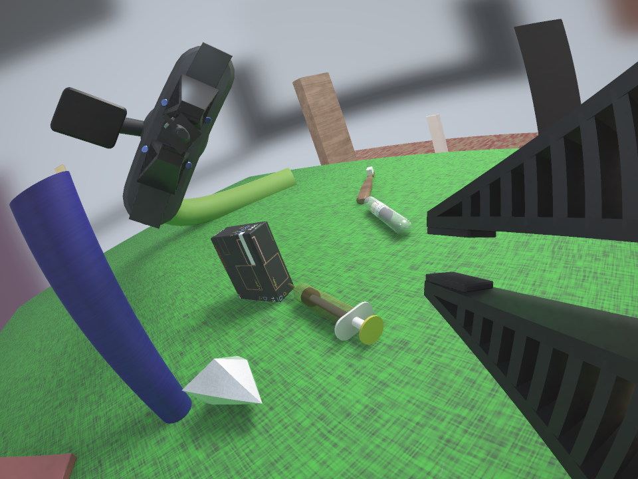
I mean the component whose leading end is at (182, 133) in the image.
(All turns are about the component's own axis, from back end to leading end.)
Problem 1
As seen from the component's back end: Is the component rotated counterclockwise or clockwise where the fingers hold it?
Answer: counterclockwise
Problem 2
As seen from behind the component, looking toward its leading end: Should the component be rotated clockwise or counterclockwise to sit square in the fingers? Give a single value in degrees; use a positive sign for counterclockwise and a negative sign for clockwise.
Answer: -23
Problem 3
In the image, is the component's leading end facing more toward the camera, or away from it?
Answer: toward
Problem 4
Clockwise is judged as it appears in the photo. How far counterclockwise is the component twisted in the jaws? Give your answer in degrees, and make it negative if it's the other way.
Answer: -23
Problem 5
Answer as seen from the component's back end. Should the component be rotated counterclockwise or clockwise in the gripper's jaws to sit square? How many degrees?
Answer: clockwise, 23°
